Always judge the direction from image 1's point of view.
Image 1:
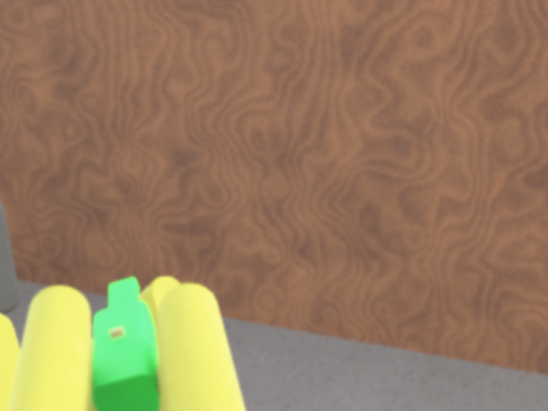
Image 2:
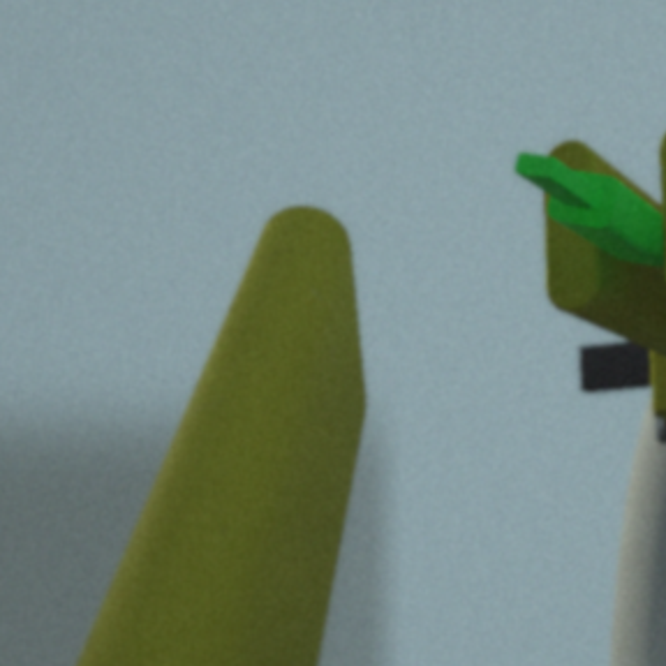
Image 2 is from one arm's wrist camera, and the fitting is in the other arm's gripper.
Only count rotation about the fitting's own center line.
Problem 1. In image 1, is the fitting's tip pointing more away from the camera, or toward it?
Away
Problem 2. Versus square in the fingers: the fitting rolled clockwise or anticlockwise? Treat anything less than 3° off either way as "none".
Anticlockwise
